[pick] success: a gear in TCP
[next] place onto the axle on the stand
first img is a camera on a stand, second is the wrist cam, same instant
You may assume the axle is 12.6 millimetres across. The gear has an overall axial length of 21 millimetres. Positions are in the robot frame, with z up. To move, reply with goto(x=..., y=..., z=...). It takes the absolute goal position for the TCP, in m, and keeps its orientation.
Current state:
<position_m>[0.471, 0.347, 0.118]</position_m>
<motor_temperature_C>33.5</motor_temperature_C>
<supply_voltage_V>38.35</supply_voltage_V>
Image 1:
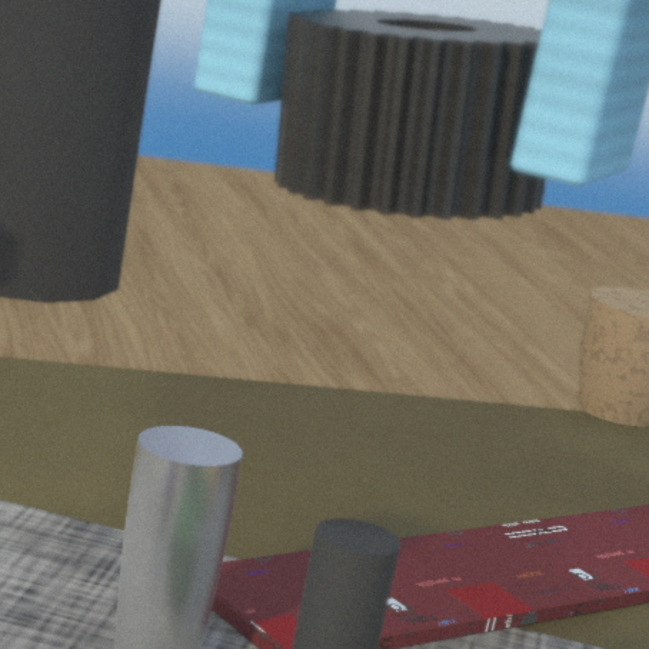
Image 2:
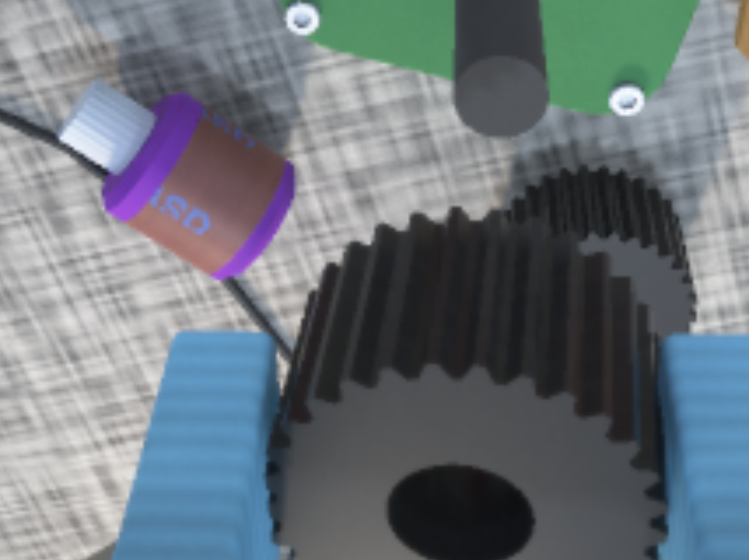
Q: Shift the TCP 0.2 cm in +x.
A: goto(x=0.473, y=0.347, z=0.118)
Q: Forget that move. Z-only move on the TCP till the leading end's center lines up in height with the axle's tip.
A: goto(x=0.471, y=0.347, z=0.068)
